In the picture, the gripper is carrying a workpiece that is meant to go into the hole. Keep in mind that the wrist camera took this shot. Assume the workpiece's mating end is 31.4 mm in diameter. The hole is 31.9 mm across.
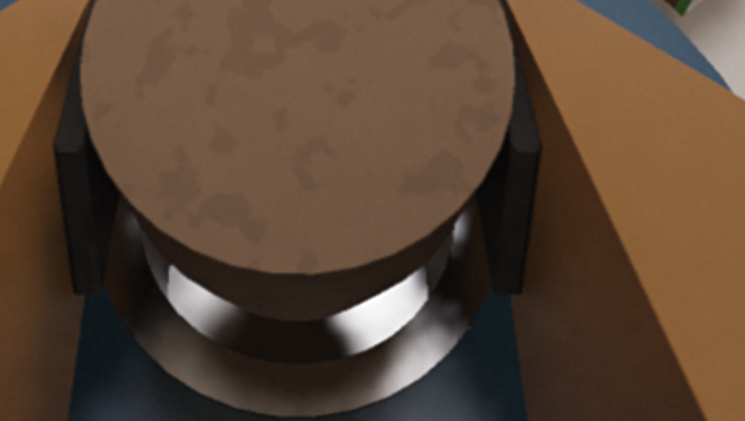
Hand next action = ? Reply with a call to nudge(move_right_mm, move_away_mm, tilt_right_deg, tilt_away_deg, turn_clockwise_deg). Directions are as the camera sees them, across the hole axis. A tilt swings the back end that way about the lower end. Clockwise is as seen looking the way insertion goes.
nudge(0.0, -0.2, 0, 0, 0)
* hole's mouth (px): (297, 200)
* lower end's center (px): (297, 193)
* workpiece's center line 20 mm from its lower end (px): (297, 115)
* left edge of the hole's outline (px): (139, 200)
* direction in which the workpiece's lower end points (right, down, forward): [0.00, 0.50, 0.87]
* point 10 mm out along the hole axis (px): (297, 165)
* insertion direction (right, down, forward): [0.00, 0.50, 0.87]
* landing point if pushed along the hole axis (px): (297, 197)
